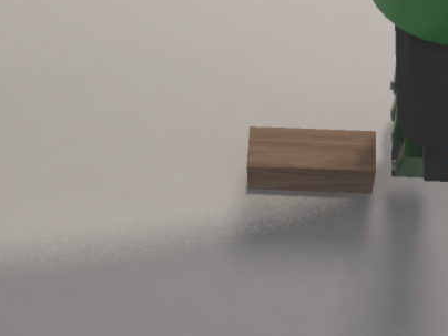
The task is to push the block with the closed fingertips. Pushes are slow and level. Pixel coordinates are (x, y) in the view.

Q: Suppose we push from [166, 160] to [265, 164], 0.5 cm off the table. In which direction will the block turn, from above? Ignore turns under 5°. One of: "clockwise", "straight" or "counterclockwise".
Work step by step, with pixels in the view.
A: In the view, it goes mostly right.
The center of mass is at [311, 160]. Projected to the push's height, it's at [310, 166].
The push's line passes through the center of mass.
Pushing right, through the center of mass, slides it with almost no turn.
Answer: straight
